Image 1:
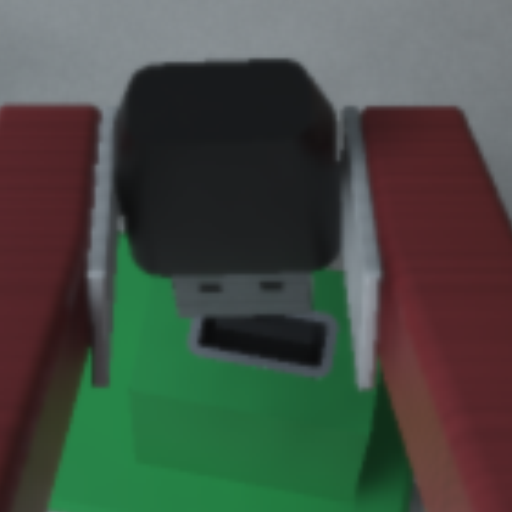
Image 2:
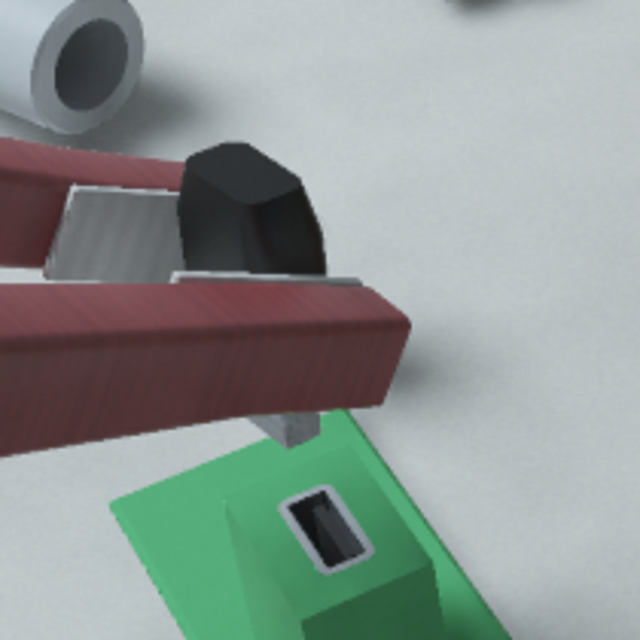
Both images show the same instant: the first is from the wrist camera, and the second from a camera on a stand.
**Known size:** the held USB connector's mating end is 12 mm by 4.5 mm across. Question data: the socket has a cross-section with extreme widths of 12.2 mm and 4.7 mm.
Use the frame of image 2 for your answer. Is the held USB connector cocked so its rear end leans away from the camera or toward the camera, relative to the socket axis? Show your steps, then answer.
If it were straight, the held USB connector would be seen about 49° from end-on
It's seen about 57° from end-on
Its rear end leans 57 - 49 = 8° away from the camera, so its tip points toward the camera
Final answer: Away
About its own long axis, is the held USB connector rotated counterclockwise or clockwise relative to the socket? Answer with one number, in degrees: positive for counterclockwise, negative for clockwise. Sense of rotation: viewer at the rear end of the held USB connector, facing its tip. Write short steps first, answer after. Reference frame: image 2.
Across its tip, its midline runs from [257, 429] to [293, 413]
Matched to the socket, that would run from [256, 427] to [295, 414]
So it's rolled about 11° counterclockwise
Final answer: 11
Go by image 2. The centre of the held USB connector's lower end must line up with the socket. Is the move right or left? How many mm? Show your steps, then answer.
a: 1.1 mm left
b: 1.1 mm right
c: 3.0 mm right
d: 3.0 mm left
Tip at [275, 421], socket at [326, 529]
Gap along the axis ≈ 16.7 mm
Pushed straight in, it lands at [298, 529]
Its miss has a component of 27.4 px left
Scale that way ≈ 9.08 px/mm
Offset = 27.4 / 9.08 = 3.0 mm
Final answer: c
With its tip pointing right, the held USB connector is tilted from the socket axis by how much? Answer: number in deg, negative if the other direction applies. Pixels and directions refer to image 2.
-3
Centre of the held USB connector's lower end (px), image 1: [245, 294]
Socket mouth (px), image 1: [262, 334]
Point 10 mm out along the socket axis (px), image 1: [266, 297]
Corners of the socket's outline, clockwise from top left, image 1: [205, 301], [328, 323], [320, 369], [196, 346]
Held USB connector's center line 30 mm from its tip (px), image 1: [220, 112]
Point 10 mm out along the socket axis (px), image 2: [313, 464]
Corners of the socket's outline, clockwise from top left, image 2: [285, 506], [324, 489], [367, 552], [327, 569]
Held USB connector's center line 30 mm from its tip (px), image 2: [244, 185]
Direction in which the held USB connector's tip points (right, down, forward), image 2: [-0.01, 0.89, 0.46]
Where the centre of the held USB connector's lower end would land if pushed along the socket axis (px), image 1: [241, 357]
